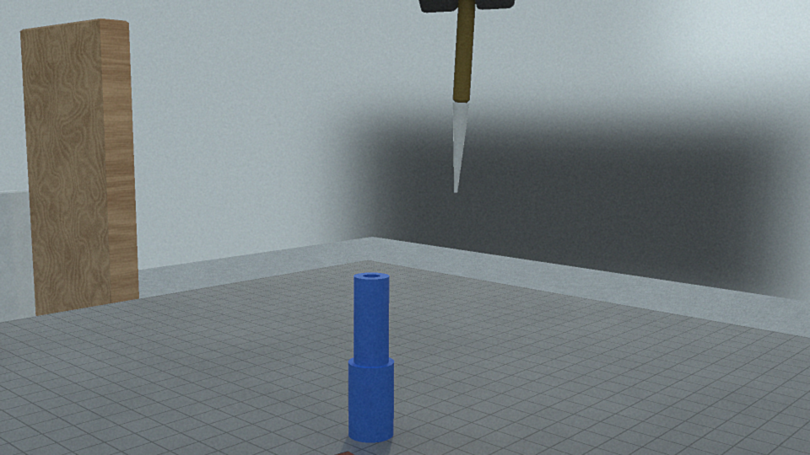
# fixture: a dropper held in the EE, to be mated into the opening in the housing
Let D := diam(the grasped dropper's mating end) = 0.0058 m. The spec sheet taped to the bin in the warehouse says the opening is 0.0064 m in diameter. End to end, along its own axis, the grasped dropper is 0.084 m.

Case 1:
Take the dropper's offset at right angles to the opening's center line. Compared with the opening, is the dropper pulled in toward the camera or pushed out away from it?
Pulled in

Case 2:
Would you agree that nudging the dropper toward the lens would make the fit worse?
Yes

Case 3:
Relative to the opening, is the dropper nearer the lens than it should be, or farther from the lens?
Nearer

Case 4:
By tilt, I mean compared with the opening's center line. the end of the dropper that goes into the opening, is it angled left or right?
left

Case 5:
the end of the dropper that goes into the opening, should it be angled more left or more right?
right

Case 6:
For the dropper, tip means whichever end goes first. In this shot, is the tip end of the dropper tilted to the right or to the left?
It's tilted to the left.

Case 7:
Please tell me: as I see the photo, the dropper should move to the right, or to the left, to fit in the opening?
To the left

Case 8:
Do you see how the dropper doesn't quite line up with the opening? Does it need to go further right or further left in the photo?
It needs to go further left.

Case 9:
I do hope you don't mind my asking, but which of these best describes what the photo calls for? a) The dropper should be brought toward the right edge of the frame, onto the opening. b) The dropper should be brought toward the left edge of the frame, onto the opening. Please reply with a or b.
b
